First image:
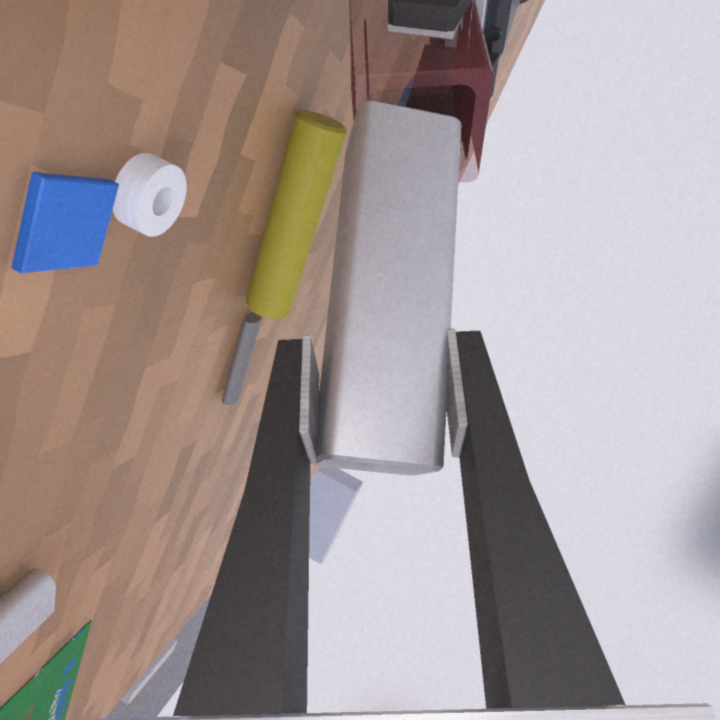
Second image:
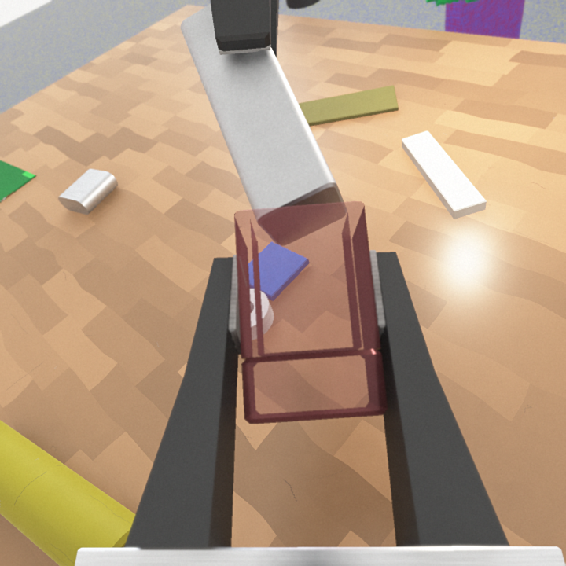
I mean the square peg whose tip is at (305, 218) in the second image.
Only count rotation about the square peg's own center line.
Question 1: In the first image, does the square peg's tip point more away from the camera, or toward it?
Away
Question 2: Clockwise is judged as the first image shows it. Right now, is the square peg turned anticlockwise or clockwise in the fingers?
Clockwise
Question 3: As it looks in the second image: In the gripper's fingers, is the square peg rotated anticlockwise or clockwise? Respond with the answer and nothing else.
Anticlockwise
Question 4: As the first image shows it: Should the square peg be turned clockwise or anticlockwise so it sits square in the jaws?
Anticlockwise
